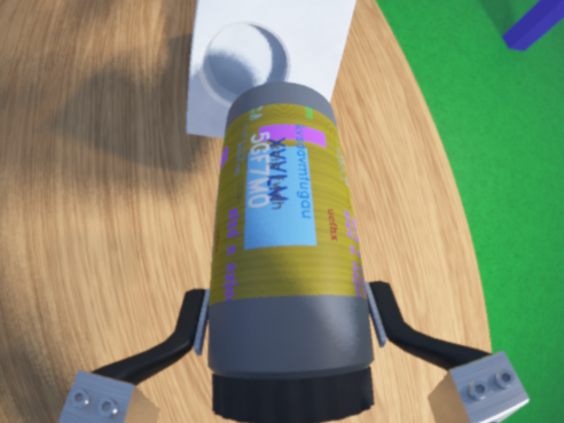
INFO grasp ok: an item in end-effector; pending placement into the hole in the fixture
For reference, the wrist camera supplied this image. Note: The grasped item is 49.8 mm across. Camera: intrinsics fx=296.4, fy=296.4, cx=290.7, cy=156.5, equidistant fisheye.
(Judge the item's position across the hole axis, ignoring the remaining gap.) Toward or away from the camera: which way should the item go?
Toward the camera
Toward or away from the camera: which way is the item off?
Away from the camera
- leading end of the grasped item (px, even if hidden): (280, 121)
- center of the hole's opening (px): (243, 67)
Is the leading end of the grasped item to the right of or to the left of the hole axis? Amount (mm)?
right, 23.9 mm
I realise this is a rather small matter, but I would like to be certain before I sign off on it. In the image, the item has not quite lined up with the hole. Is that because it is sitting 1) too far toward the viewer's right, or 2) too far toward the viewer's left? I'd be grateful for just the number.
1
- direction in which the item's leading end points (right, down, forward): [-0.05, -0.78, 0.62]
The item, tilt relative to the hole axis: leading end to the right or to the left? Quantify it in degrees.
left, 4°
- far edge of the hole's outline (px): (238, 107)
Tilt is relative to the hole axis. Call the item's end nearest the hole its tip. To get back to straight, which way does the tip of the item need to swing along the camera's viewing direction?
Away from the camera
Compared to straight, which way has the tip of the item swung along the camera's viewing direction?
Toward the camera
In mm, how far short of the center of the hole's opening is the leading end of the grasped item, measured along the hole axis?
Can't tell exactly from nearly end-on: probably 52 to 71 mm. A look from the side would settle it.
